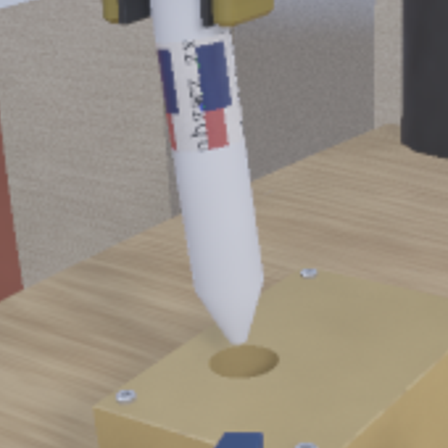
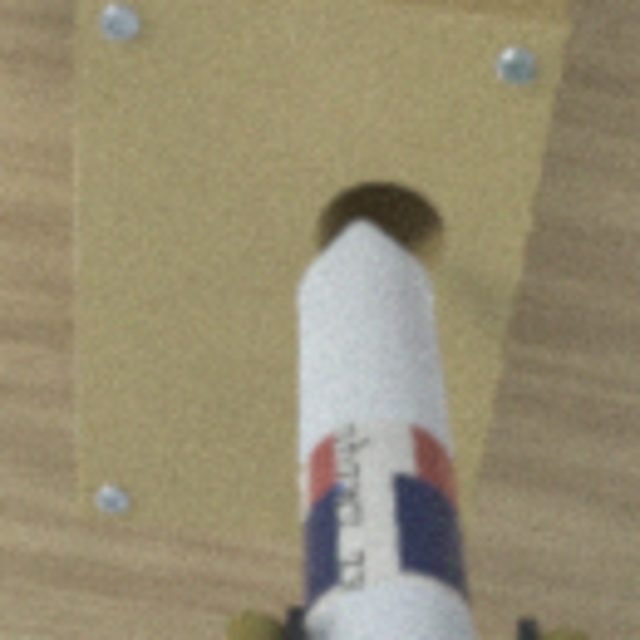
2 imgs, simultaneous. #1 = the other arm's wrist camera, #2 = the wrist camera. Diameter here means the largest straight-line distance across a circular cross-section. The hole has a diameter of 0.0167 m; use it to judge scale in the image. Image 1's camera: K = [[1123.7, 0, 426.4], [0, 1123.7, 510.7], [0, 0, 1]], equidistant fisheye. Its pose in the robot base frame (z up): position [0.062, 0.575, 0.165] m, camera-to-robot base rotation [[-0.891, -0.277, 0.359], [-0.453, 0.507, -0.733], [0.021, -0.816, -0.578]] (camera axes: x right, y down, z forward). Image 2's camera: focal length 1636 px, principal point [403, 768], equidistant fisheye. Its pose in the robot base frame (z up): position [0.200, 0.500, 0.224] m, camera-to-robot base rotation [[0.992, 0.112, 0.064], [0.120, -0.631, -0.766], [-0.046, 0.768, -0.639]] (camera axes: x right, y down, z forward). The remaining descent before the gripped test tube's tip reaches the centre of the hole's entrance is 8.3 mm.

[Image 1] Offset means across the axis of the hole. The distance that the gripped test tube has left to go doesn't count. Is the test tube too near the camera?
Yes

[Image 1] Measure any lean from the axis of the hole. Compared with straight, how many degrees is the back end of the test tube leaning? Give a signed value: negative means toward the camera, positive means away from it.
+3°

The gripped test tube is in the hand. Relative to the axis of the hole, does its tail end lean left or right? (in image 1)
left

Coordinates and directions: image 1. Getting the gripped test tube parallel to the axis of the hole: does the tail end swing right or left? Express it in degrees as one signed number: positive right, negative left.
+5
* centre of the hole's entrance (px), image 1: [243, 361]
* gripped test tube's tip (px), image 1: [238, 340]
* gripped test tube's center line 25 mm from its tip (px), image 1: [221, 236]
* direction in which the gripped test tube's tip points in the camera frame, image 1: [0.07, 0.84, 0.54]
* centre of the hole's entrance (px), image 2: [381, 236]
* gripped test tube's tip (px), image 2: [361, 235]
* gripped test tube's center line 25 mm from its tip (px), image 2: [369, 353]
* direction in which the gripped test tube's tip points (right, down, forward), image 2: [-0.06, -0.77, 0.63]
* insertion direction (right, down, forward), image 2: [0.05, -0.77, 0.64]
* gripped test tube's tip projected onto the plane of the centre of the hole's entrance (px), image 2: [365, 201]
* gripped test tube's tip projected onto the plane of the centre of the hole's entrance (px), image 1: [240, 372]

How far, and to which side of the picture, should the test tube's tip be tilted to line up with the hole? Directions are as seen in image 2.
6° to the right
